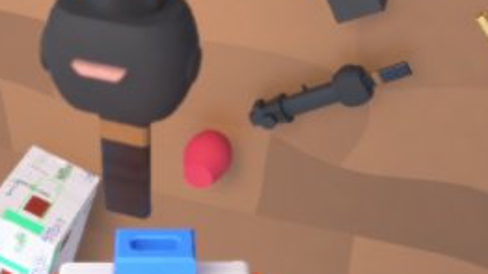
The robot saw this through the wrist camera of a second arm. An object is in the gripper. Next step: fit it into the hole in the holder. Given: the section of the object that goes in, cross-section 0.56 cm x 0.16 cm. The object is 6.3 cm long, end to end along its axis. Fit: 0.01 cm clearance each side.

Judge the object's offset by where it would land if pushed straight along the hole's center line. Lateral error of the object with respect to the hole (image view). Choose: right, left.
Left
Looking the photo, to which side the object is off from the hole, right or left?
Left
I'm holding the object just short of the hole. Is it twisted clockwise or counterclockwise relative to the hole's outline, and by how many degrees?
Clockwise, 20 degrees.
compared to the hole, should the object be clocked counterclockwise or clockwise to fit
counterclockwise
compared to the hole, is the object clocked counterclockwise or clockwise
clockwise
